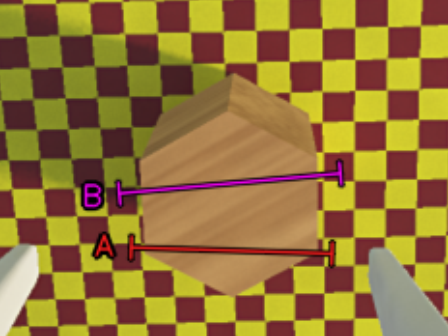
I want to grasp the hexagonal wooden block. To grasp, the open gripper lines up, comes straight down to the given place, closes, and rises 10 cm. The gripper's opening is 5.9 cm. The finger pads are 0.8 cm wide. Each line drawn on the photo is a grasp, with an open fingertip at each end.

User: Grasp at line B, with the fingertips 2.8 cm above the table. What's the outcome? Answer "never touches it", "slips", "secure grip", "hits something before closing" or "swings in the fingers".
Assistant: secure grip
